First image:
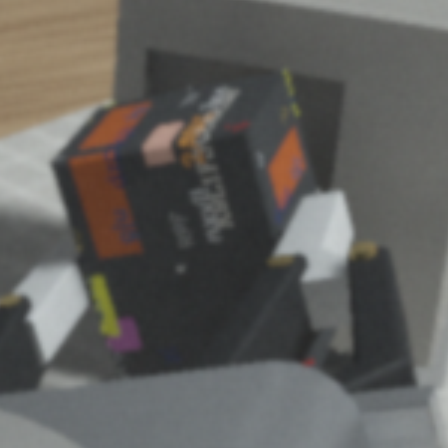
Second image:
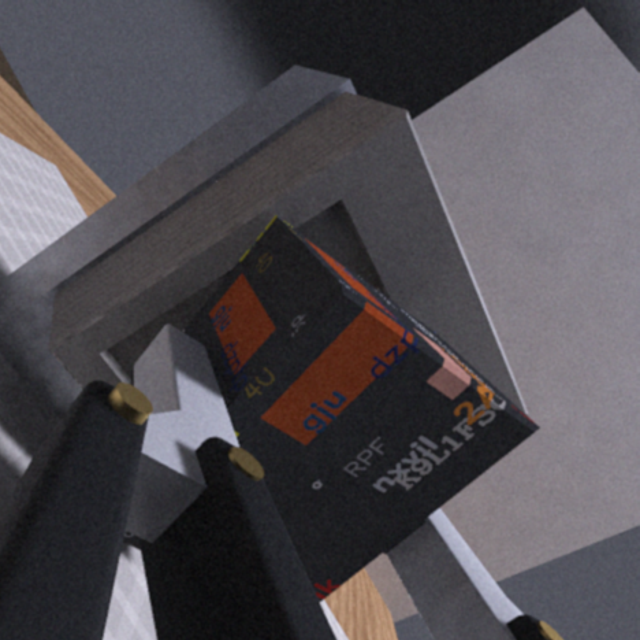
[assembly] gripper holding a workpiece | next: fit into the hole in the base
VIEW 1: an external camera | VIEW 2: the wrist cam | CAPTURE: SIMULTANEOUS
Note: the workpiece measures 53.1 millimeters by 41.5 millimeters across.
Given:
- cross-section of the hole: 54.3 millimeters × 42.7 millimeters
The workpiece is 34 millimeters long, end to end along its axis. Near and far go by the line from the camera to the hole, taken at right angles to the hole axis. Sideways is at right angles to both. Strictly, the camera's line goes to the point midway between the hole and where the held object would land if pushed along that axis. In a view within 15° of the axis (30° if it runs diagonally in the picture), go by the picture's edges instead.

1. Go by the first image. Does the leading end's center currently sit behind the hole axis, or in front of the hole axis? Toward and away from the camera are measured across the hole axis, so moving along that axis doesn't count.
Behind
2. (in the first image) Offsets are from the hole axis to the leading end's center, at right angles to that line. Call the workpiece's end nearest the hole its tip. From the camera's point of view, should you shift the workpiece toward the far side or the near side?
The near side
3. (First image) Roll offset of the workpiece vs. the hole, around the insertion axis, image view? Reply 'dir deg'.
ccw 21
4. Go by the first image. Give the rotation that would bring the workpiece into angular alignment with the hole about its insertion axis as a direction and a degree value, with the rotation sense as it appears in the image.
clockwise 21 deg
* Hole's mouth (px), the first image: (232, 183)
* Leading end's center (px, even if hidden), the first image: (224, 203)
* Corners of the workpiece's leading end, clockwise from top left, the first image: (105, 107), (283, 73), (343, 299), (170, 322)
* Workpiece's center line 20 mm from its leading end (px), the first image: (200, 242)
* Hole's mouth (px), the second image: (262, 359)
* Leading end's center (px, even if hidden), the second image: (262, 380)
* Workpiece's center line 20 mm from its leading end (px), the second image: (289, 437)
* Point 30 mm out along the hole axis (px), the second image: (304, 443)
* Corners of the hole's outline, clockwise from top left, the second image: (99, 353), (341, 198), (422, 365), (202, 481)
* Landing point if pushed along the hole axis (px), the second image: (254, 364)
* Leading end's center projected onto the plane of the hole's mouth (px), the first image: (232, 191)
